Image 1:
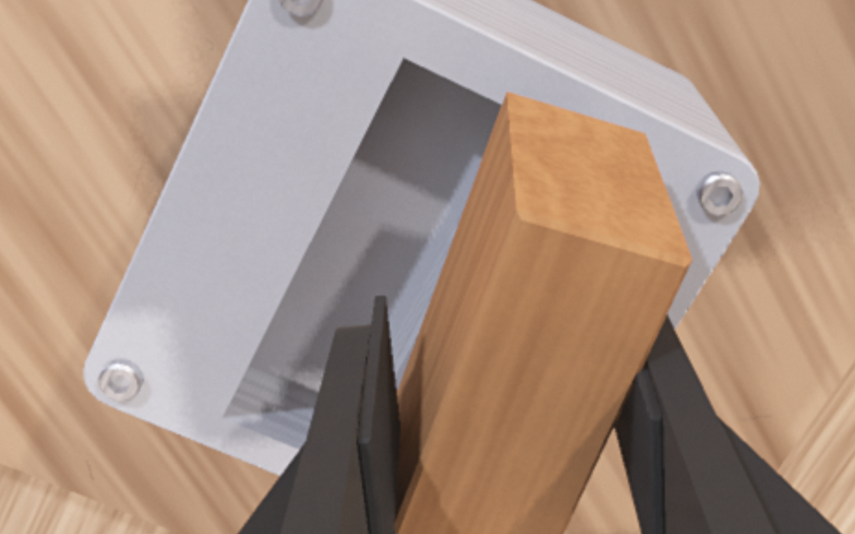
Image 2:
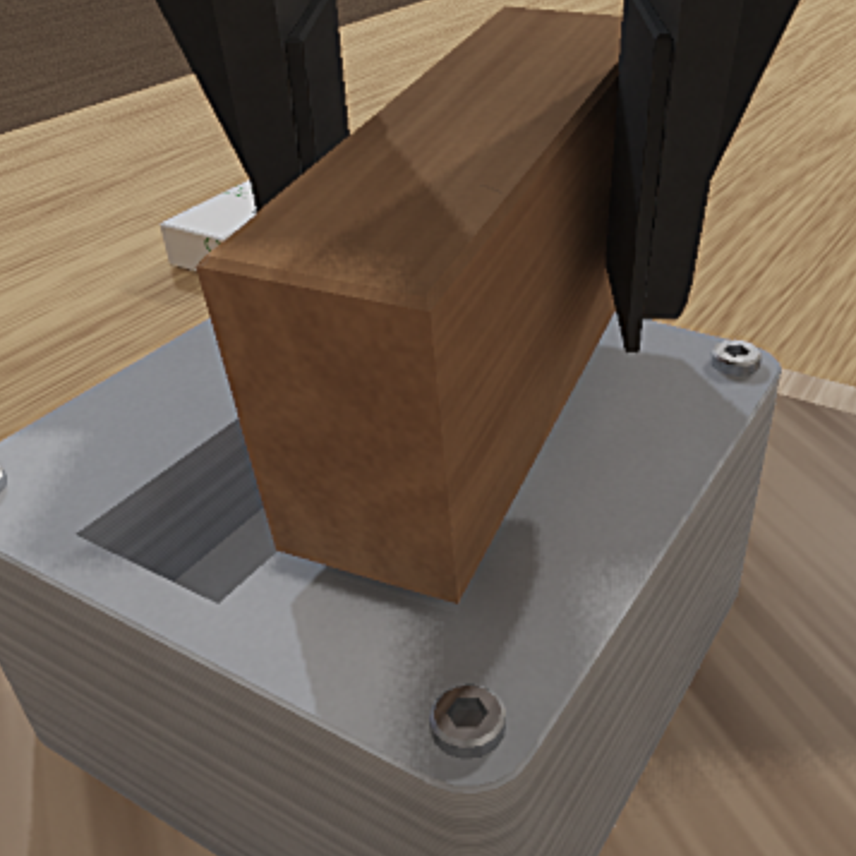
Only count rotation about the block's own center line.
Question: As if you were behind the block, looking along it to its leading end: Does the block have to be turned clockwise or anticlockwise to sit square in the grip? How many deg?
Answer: Anticlockwise, 22.2 degrees

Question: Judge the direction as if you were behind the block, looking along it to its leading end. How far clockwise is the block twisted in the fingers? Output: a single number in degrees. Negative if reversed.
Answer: 22.2

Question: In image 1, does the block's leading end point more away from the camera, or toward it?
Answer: Away
